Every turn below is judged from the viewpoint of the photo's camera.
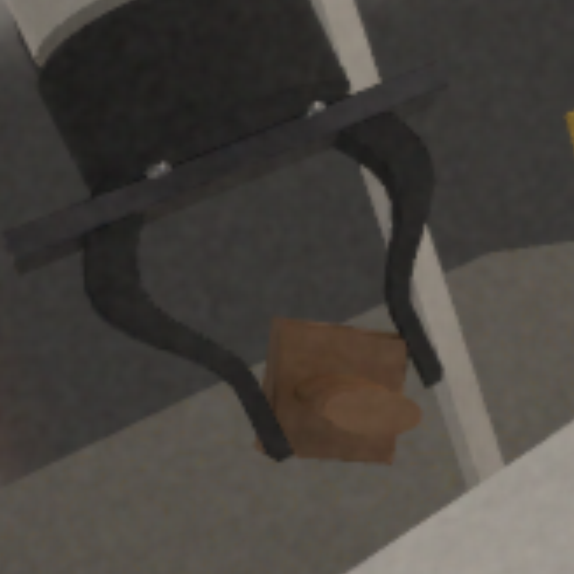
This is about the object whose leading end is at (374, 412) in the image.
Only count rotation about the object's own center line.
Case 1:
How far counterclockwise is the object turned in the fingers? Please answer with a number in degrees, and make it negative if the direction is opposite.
-32
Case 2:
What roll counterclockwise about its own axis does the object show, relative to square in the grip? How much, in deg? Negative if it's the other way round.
-32
